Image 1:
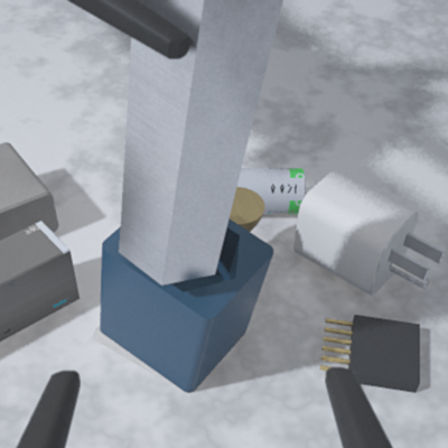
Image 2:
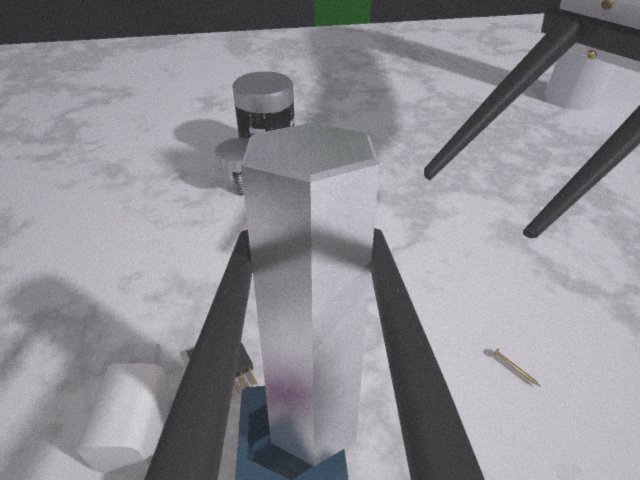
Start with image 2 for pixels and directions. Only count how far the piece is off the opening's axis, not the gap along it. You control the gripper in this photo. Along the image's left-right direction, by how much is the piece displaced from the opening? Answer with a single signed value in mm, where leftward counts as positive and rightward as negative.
-9.5 mm
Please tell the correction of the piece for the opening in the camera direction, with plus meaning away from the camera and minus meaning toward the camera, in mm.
+1.6 mm
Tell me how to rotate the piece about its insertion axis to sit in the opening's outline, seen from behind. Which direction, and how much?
Counterclockwise, 4 degrees
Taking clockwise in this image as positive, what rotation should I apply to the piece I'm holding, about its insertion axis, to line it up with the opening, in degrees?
-4°
